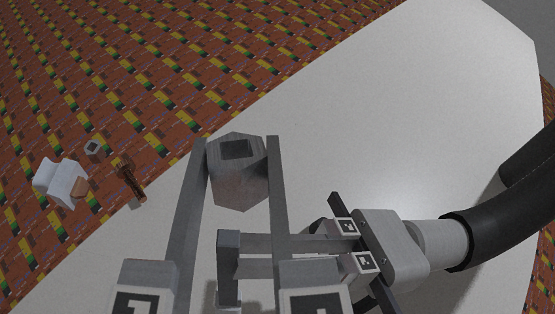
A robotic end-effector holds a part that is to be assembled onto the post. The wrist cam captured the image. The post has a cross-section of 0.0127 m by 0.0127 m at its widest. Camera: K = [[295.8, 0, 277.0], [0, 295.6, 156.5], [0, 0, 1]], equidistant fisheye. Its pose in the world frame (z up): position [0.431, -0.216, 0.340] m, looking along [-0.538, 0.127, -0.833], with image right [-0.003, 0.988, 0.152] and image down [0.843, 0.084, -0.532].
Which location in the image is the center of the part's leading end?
x=239, y=190
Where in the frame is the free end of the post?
x=228, y=237
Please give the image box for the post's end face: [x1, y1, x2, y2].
[217, 228, 238, 245]
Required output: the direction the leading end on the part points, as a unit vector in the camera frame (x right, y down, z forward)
[-0.01, 0.80, 0.61]
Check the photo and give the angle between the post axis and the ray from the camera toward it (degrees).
41
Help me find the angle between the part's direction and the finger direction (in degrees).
90
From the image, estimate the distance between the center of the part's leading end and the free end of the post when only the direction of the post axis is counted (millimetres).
32.4
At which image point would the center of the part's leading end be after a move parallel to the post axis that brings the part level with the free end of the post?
x=237, y=236
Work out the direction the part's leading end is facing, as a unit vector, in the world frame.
[0.34, 0.13, -0.93]
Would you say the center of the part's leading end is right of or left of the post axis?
right
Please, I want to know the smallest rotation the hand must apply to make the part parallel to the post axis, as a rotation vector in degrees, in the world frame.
[-6, -3, -3]
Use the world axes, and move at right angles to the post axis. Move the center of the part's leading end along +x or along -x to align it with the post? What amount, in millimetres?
0.7 mm +x
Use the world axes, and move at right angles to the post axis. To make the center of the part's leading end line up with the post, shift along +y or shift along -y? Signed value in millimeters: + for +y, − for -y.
-4.7
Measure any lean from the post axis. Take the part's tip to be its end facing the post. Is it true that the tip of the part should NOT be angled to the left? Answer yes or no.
no
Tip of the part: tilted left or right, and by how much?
Right by 6°
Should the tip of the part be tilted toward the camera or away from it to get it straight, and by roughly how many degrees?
Toward the camera, 3°
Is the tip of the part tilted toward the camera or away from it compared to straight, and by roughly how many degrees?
Away from the camera, 3°
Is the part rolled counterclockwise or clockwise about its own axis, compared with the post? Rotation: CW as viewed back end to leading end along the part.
counterclockwise
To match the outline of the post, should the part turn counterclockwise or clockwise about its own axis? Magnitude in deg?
10° clockwise
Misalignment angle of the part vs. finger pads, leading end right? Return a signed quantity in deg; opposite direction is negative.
0
